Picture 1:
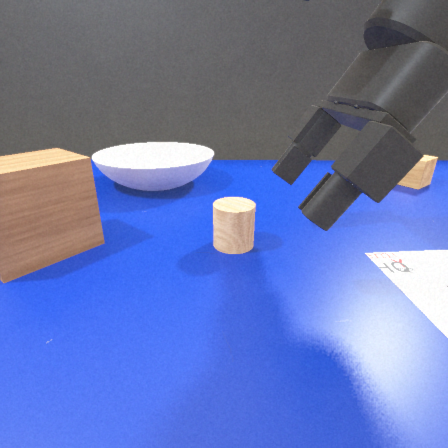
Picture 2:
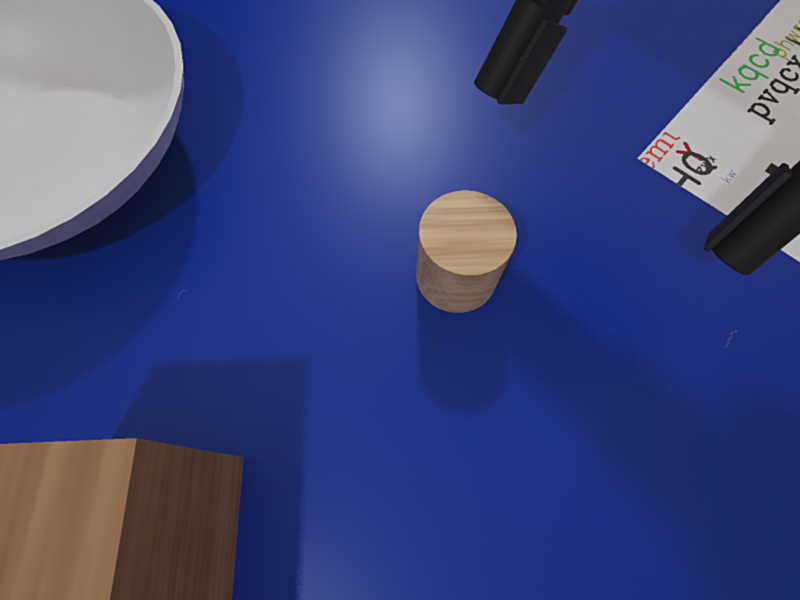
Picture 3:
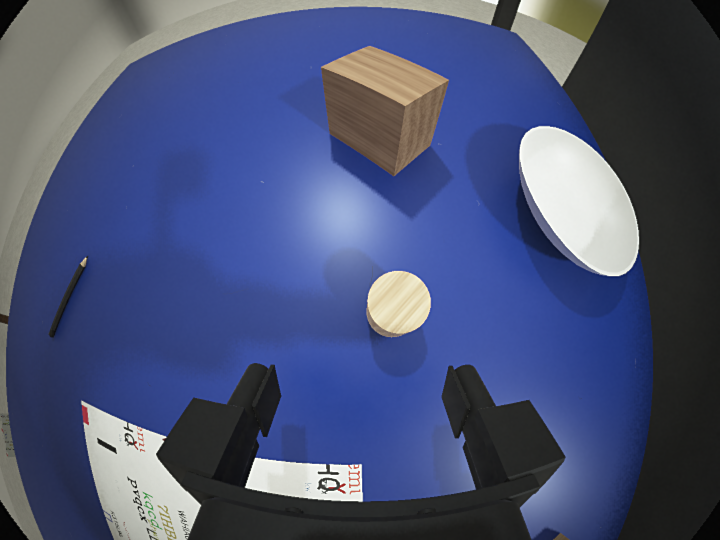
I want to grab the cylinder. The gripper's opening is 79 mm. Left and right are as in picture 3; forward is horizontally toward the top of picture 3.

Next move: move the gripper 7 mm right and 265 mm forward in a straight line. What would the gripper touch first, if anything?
The block
